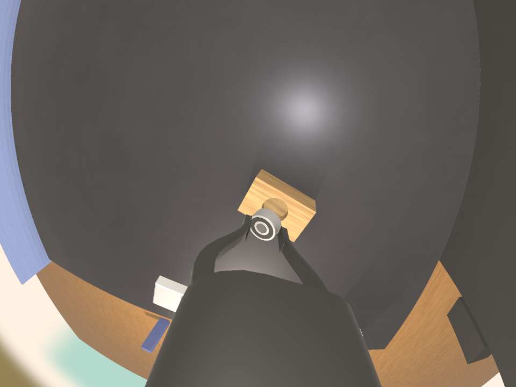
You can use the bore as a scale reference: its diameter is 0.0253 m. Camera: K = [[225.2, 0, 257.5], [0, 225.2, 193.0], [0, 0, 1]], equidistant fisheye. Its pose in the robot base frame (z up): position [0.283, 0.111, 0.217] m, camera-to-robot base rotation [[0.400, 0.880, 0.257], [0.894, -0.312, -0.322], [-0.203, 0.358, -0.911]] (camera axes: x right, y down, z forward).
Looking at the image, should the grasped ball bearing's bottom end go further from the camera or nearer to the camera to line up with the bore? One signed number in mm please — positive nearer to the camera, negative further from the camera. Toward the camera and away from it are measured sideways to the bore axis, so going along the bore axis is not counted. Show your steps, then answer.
Leading end at (267, 221), bore at (274, 210)
Gap along the axis ≈ 25.2 mm
Pushed straight in, it lands at (272, 208)
Its miss has a component of 0.9 px nearer to the camera
Scale that way ≈ 0.96 px/mm
Offset = 0.9 / 0.96 = 0.9 mm
So: -0.9
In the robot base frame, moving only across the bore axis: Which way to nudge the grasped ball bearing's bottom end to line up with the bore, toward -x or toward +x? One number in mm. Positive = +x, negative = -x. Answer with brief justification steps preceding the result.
Move to the right ≈ 2.7 mm, along [0.63, 0.78, 0.00]
Move further from the camera ≈ 1.0 mm, along [0.78, -0.63, 0.00]
x: 2.7 × 0.63 + 1.0 × 0.78 = 2.5 mm
So: 2.5
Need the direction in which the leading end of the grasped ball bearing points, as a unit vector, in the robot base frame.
[0.00, 0.34, -0.94]
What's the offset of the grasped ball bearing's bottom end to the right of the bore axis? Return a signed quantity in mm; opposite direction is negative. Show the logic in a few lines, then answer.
Leading end at (267, 221), bore at (274, 210)
Gap along the axis ≈ 25.2 mm
Pushed straight in, it lands at (272, 208)
Its miss has a component of 2.9 px to the left
Scale that way ≈ 1.07 px/mm
Offset = 2.9 / 1.07 = 2.7 mm
So: -2.7
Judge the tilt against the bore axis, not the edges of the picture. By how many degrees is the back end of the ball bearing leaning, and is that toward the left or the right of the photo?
15°, toward the left.
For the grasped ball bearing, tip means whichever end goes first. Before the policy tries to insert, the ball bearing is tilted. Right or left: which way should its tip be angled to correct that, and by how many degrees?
Left, 15 degrees
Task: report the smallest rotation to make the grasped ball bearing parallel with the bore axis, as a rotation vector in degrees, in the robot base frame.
[-20, 0, 0]
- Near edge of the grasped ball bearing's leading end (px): (270, 209)
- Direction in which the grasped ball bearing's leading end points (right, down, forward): [0.49, -0.44, 0.75]
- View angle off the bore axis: 27°
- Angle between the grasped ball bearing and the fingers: 31°
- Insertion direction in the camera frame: [0.20, -0.36, 0.91]
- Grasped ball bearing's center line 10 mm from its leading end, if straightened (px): (265, 227)
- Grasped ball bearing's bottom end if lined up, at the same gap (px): (270, 223)
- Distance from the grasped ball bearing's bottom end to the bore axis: 2.9 mm
